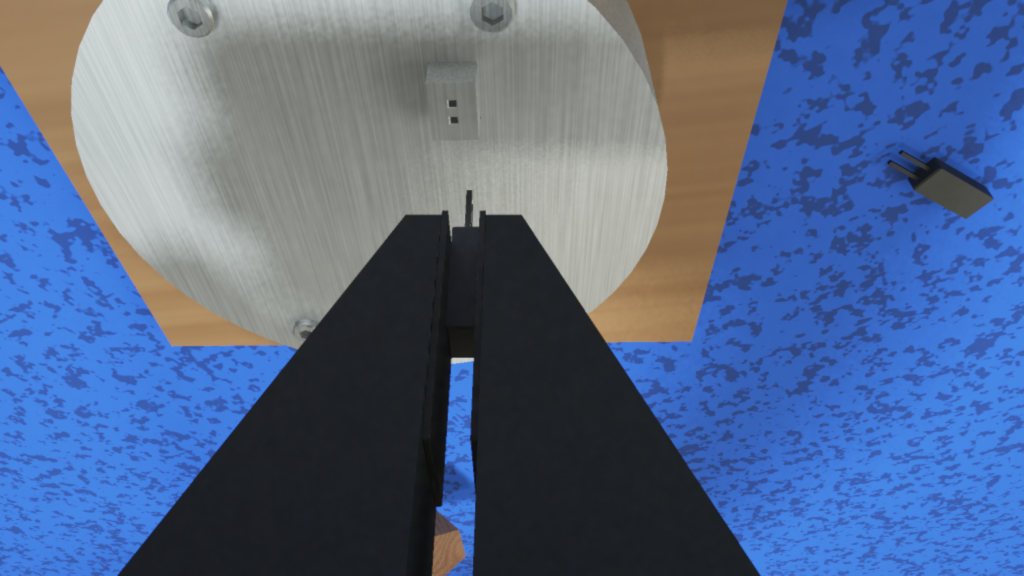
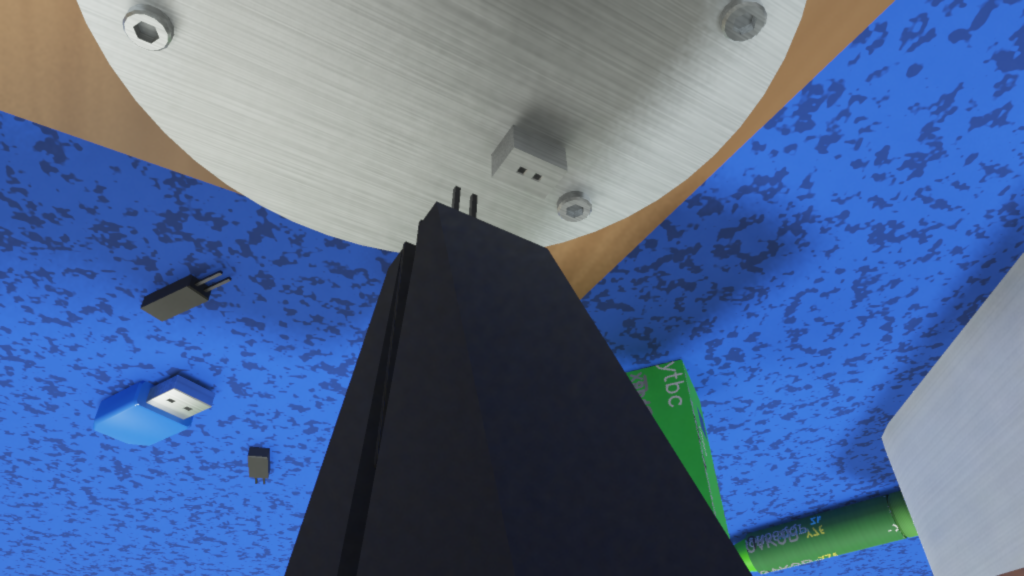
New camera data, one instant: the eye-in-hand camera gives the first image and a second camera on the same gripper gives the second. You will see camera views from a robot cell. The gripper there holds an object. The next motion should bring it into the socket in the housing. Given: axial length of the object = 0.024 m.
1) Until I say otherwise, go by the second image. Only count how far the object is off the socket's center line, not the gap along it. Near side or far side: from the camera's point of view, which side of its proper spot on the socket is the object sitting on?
Near side
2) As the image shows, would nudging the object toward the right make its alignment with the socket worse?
No
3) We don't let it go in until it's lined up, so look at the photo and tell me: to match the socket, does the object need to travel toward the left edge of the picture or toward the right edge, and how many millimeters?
Toward the right edge, 8.8 mm
